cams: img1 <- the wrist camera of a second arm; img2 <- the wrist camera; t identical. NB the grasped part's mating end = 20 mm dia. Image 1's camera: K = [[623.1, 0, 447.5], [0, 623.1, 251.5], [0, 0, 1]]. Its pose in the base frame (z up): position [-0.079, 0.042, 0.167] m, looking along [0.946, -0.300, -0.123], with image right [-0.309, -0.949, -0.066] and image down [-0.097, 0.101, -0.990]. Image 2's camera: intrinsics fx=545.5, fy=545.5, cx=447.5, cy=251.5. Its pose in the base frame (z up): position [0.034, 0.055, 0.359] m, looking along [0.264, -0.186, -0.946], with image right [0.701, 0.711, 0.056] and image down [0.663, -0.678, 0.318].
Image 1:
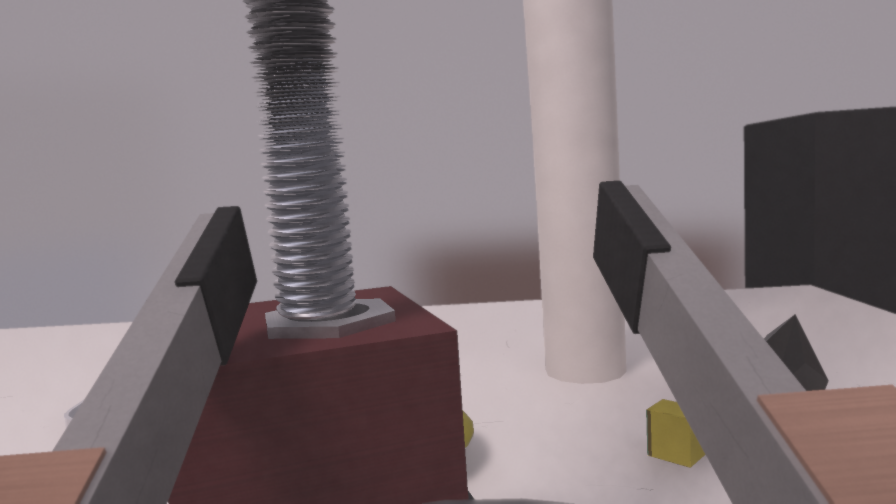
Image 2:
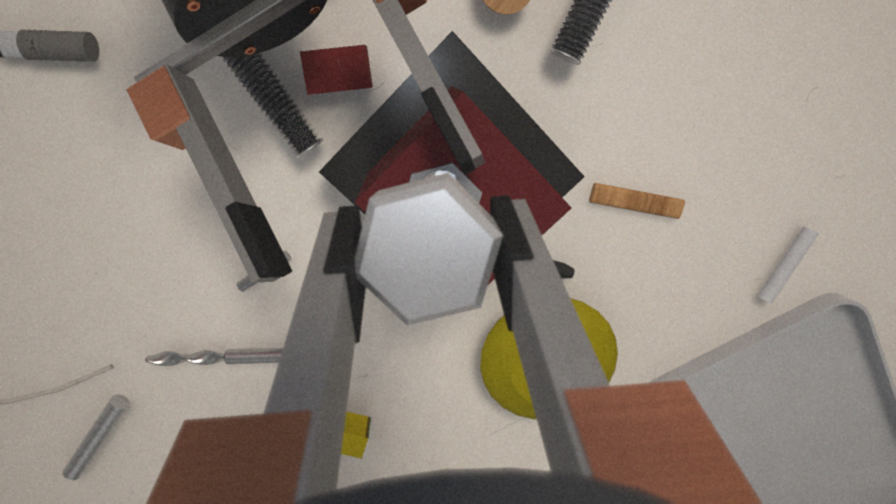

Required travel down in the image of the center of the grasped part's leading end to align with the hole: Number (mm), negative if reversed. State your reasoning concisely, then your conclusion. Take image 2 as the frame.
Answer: Leading end at (441, 194), hole at (441, 203)
Gap along the axis ≈ 2.1 mm
Pushed straight in, it lands at (440, 193)
Its miss has a component of 10.7 px up in the image
Scale that way ≈ 2.32 px/mm
Offset = 10.7 / 2.32 = 4.6 mm
Answer: 4.6

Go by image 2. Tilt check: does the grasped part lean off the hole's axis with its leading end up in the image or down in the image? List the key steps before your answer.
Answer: Leading end at (441, 194)
50 mm back along its center line: (436, 214)
If it were straight, that would be at (447, 227)
The difference has a component of 13.0 px up in the image
At about 2.94 px/mm, that's 13.0 / 2.94 = 4.4 mm
Its rear end leans asin(4.4 / 50) = 5° that way, so its leading end points down in the image
Answer: down
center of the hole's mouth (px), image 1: (328, 311)
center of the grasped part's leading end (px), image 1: (317, 307)
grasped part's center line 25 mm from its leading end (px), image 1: (308, 208)
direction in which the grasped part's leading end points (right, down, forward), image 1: [0.04, 0.97, 0.23]
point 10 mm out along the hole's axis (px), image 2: (442, 209)
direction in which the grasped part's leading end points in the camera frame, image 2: [0.02, -0.23, 0.97]
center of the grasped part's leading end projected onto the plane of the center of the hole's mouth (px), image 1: (317, 316)

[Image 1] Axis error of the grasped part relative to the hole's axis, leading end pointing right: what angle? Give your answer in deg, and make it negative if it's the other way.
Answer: 0
